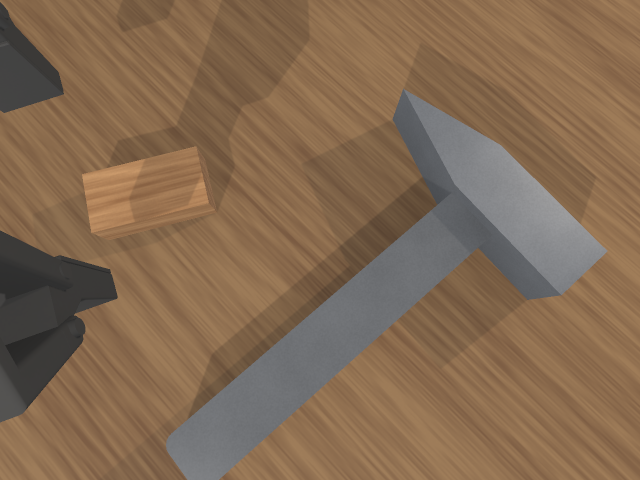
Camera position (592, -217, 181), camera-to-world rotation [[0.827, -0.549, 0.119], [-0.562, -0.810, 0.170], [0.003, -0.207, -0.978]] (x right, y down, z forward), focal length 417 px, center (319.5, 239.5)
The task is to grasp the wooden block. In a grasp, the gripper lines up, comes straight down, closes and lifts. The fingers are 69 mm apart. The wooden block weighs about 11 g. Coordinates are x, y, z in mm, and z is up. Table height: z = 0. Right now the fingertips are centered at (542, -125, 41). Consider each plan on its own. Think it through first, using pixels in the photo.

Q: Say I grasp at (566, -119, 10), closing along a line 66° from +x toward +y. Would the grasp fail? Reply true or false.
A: Open fingertips: (134, 99) and (149, 248)
Their height above the table: 10 mm
Way in: clear.
The fingers overlap it by 4 mm from their tips.
Width at the pads: 26 mm
Once gripped, the pads press on it head-on.
Weight: about 11 g
Center of mass: (151, 194), 2 mm horizontally from the middle of where it's gripped
The pads can hold that.
Answer: false

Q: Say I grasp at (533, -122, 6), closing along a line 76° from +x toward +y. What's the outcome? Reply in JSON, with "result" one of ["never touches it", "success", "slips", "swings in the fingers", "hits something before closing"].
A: Open fingertips: (64, 150) and (101, 296)
Their height above the table: 6 mm
Way in: clear.
The fingers overlap it by 8 mm from their tips.
Width at the pads: 25 mm
Once gripped, the pads press on it head-on.
Weight: about 11 g
Center of mass: (151, 194), 24 mm horizontally from the middle of where it's gripped
The pads can hold that.
Answer: {"result": "success"}

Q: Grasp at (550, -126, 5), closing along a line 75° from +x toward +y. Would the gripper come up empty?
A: Open fingertips: (105, 138) and (142, 282)
Their height above the table: 5 mm
Way in: clear.
The fingers overlap it by 9 mm from their tips.
Width at the pads: 25 mm
Once gripped, the pads press on it head-on.
Weight: about 11 g
Center of mass: (151, 194), 15 mm horizontally from the middle of where it's gripped
The pads can hold that.
Answer: No

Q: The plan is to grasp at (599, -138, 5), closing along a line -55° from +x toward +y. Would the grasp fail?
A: Open fingertips: (162, 144) and (304, 195)
Their height above the table: 5 mm
Way in: clear.
The fingers overlap it by 10 mm from their tips.
They only catch its edge, so the first finger pushes it aside.
Answer: Yes

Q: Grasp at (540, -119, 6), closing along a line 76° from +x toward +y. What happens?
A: Open fingertips: (75, 138) and (113, 282)
Their height above the table: 6 mm
Way in: clear.
The fingers overlap it by 9 mm from their tips.
Width at the pads: 26 mm
Once gripped, the pads press on it head-on.
Weight: about 11 g
Center of mass: (151, 194), 21 mm horizontally from the middle of where it's gripped
The pads can hold that.
Answer: It's held firmly, and lifts cleanly.
